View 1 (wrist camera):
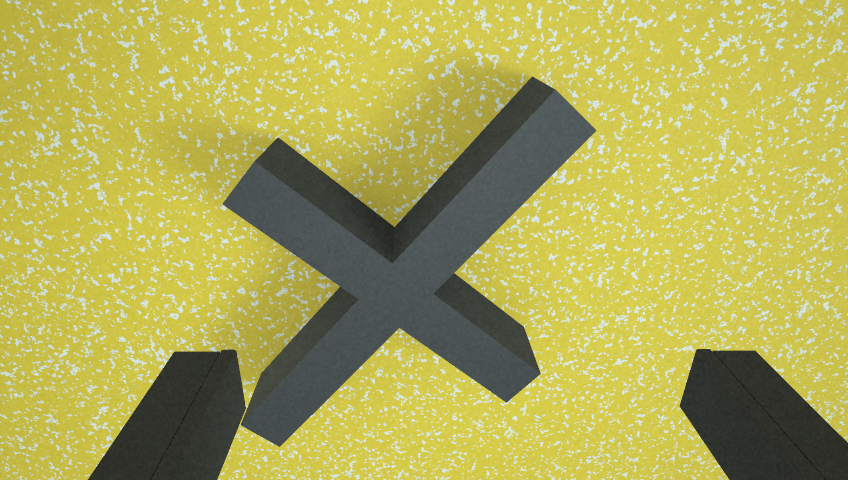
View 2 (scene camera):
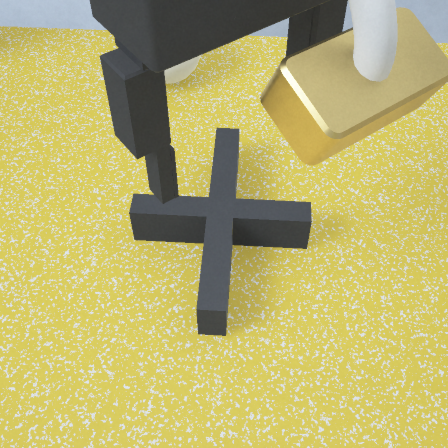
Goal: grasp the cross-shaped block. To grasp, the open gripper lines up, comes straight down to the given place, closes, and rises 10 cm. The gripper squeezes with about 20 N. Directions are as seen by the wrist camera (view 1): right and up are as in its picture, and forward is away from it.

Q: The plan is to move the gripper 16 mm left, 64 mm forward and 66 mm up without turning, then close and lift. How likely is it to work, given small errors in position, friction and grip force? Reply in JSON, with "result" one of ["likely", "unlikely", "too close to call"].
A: {"result": "unlikely"}

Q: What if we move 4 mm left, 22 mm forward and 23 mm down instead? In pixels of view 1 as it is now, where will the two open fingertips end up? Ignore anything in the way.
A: (262, 463) and (614, 459)

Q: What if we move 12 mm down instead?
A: (242, 455) and (686, 451)

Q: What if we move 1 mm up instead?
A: (242, 375) and (686, 373)
